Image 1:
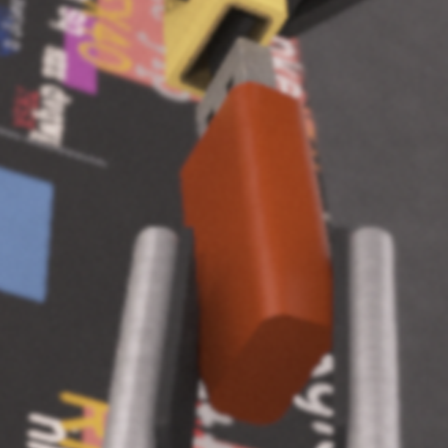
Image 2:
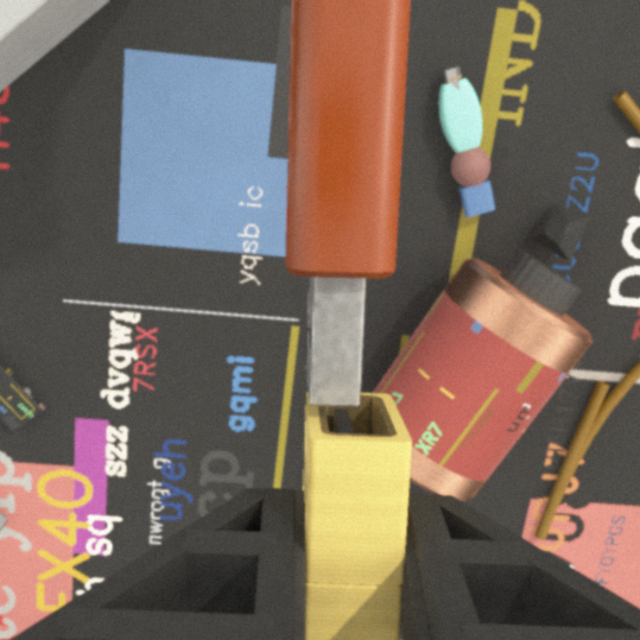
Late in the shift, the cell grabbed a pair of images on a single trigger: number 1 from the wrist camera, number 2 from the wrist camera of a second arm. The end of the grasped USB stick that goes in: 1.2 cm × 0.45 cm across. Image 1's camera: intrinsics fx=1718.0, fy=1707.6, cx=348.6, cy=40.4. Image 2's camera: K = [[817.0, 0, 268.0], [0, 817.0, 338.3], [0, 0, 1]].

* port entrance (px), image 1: (225, 49)
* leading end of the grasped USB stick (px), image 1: (233, 78)
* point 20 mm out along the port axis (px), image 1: (233, 159)
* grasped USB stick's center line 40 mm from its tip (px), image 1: (263, 309)
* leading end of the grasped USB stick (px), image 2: (330, 387)
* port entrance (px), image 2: (354, 414)
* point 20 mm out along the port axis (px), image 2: (364, 198)
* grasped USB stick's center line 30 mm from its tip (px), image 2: (343, 60)
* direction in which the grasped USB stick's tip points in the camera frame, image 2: [-0.02, 0.97, 0.24]
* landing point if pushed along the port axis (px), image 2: (330, 406)
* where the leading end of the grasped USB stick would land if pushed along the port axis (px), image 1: (232, 68)

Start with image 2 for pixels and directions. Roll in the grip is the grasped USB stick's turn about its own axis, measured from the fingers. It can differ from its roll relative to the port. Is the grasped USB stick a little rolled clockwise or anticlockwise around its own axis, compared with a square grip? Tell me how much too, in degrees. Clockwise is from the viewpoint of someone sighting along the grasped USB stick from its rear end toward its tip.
clockwise, 29 degrees

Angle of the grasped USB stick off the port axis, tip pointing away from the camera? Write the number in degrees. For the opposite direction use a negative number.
+3

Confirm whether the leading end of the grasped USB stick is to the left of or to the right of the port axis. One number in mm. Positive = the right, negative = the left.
-2.3

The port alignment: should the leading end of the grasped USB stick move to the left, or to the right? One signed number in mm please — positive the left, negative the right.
-2.3

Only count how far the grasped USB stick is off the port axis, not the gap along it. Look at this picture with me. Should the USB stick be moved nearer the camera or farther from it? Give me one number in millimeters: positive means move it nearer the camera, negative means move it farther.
+2.1 mm

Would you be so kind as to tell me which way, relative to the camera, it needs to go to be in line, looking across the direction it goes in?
Toward the camera

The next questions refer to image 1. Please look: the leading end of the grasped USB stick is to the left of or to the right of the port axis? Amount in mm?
right, 0.7 mm

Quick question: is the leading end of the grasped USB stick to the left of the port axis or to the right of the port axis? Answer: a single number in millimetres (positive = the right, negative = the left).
+0.7
